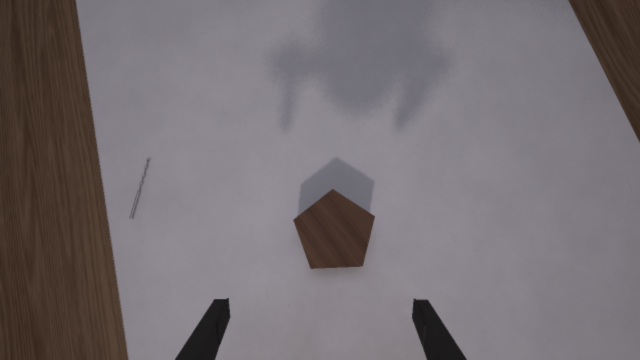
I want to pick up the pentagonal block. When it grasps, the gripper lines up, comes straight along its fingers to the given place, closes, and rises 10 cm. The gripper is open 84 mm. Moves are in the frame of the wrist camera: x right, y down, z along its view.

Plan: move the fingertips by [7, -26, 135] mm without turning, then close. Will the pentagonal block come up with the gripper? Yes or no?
Yes

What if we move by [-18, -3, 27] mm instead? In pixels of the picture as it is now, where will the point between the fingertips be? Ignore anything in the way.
[286, 284]

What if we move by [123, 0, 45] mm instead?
[529, 279]

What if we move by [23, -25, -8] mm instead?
[372, 257]

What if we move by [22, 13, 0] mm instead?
[369, 335]

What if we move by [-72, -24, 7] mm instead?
[170, 252]

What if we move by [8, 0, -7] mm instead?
[338, 313]

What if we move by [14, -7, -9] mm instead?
[352, 299]
